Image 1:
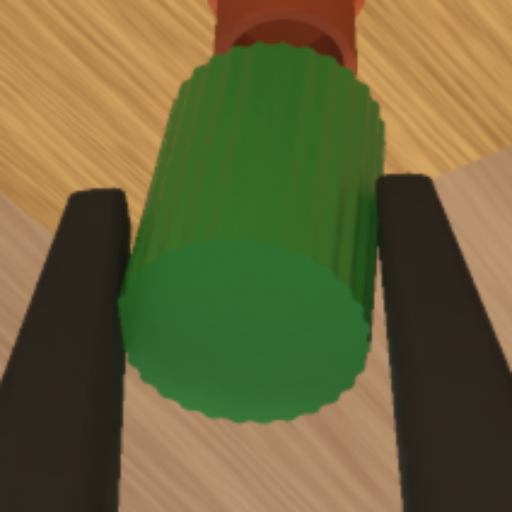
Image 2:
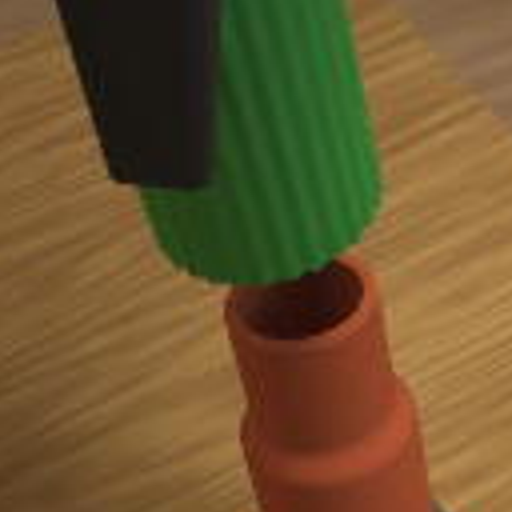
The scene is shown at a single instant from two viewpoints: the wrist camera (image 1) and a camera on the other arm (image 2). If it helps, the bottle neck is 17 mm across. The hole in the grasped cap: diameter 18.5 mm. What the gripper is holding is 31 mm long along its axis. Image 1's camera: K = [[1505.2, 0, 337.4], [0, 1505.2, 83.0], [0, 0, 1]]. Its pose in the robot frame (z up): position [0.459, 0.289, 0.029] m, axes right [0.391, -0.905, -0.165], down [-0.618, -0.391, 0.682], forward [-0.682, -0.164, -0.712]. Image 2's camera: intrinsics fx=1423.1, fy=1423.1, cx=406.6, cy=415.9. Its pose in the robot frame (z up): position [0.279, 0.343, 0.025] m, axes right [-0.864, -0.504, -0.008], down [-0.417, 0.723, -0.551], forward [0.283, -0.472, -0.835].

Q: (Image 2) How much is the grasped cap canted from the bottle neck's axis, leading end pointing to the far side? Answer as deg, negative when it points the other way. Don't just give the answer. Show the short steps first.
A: If it were straight, the grasped cap would be seen about 55° from end-on
It's seen about 50° from end-on
Its rear end leans 55 - 50 = 5° to the near side, so its leading end points to the far side
Final answer: 5
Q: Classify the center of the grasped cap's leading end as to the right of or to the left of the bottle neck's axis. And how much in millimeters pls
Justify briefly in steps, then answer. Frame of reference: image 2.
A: Leading end at [268, 202], bottle neck at [299, 296]
Gap along the axis ≈ 13.1 mm
Pushed straight on, it lands at [291, 301]
Its miss has a component of 9.4 px left
Scale that way ≈ 9.31 px/mm
Offset = 9.4 / 9.31 = 1.0 mm
Final answer: Left, 1.0 mm
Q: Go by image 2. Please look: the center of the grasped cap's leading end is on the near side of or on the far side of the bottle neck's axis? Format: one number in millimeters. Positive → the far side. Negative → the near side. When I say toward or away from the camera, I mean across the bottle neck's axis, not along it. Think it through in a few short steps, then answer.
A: Image 2: leading end at [268, 202], bottle neck at [299, 296]
Image 1: leading end at [277, 132], bottle neck at [285, 69]
Let g be the gap along the axis, d the offset away from image 2's camera, and s the offset to the right in image 2
s ≈ -1.0 mm
In image 2 it looks 9.9 mm out along the axis: 0.78 g + 0.63 d = 9.9
In image 1 it looks -0.7 mm across the axis (right is positive): 0.94 d + 0.35 s = -0.7
Solving: g = 13.0 mm, d = -0.4 mm
Final answer: -0.4
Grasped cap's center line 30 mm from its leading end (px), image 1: [244, 326]
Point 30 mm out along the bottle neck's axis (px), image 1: [282, 242]
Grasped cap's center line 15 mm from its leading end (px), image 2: [232, 82]
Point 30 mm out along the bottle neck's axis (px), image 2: [244, 51]
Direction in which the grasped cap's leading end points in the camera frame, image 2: [0.15, 0.63, 0.76]
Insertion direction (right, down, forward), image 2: [0.12, 0.70, 0.70]
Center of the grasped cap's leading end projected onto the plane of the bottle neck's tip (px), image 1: [278, 63]
